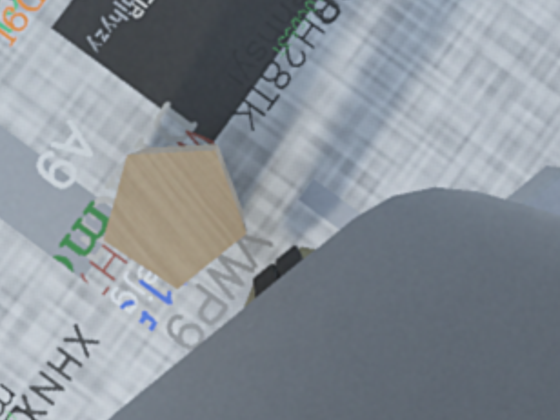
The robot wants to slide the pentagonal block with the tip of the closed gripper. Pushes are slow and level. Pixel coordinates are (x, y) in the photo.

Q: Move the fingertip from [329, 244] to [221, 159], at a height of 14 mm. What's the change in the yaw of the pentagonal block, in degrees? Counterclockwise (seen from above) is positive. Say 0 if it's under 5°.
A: 30
